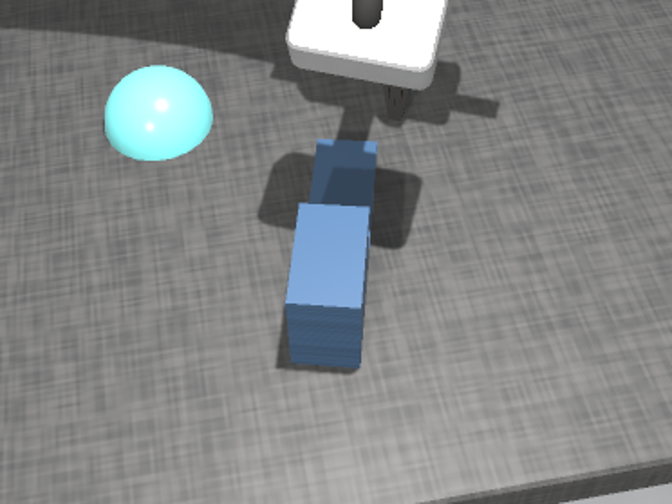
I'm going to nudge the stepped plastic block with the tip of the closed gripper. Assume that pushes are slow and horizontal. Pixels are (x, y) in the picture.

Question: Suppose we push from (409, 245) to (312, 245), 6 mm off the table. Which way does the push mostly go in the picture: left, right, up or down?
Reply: left

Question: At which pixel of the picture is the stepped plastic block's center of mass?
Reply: (333, 262)

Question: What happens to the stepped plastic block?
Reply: It slides, and turns counterclockwise by about 30° (seen from above).
